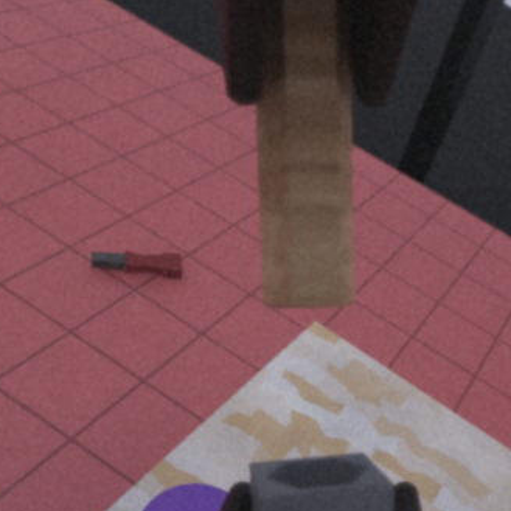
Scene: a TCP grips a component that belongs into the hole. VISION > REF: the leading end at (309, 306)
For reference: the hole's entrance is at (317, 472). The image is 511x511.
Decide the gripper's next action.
It's lined up and straight, so slide it straight in.
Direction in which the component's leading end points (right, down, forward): [0.02, 0.99, 0.15]
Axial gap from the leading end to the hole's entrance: 22.5 mm
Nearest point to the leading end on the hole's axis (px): (312, 306)
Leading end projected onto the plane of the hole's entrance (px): (314, 471)
